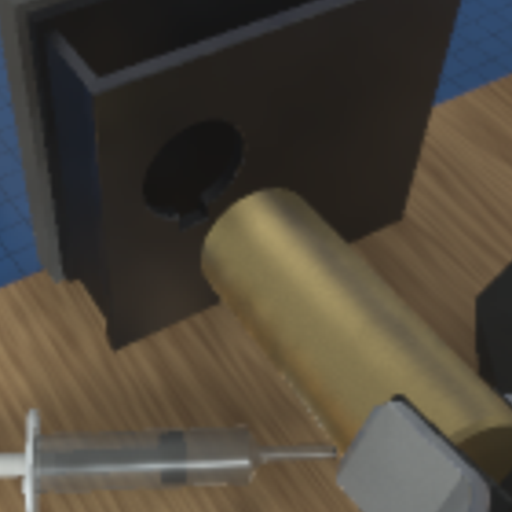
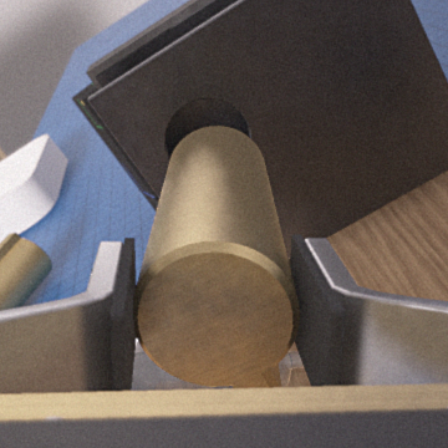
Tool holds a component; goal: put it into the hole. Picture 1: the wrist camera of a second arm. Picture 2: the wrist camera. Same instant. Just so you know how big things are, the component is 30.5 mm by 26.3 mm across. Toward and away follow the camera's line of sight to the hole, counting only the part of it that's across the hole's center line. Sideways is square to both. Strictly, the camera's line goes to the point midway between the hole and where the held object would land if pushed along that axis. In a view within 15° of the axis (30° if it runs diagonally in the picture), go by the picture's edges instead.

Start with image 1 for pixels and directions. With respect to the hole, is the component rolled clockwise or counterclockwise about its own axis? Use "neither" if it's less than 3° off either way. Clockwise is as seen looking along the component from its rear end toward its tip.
Clockwise

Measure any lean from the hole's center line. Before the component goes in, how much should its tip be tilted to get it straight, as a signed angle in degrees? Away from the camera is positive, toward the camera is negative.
-8°

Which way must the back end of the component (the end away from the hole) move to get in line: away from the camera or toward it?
Away from the camera

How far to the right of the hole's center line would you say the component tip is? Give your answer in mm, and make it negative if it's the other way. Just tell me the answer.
0.0

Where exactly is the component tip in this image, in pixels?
(253, 238)

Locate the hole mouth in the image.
(195, 171)

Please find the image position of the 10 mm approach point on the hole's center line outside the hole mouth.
(218, 198)

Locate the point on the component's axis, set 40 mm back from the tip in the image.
(361, 362)

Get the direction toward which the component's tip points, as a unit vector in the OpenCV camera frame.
[-0.42, -0.61, 0.67]

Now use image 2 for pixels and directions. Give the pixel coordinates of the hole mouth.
(207, 140)

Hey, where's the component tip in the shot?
(216, 171)

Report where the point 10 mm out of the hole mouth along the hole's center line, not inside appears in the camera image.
(211, 152)

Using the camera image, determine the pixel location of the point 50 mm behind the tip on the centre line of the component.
(215, 261)

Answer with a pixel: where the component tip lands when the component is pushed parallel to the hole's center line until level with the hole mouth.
(208, 140)

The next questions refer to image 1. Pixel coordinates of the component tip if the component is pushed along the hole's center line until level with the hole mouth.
(195, 171)

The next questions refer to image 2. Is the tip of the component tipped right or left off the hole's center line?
Right

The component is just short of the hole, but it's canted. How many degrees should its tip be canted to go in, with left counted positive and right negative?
+6°
